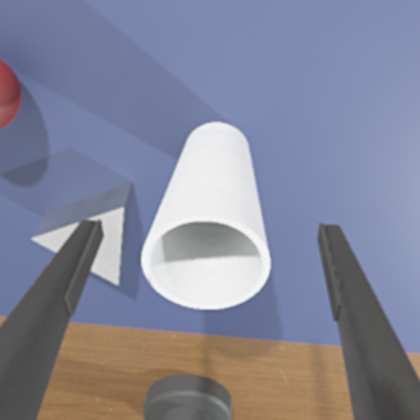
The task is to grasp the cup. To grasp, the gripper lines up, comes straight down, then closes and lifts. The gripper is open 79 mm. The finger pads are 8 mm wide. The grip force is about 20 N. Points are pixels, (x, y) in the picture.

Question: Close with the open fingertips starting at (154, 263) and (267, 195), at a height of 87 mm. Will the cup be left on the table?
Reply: No
